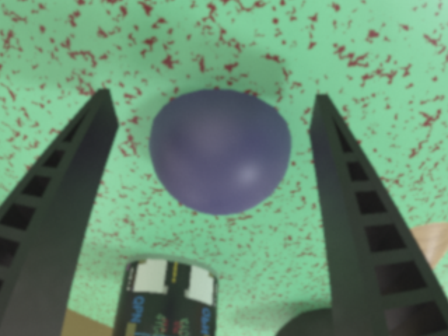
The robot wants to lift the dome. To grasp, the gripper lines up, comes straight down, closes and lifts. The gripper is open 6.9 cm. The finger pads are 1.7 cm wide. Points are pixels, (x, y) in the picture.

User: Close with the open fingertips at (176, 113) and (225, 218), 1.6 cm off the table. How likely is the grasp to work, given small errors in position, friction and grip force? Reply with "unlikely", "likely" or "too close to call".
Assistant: too close to call
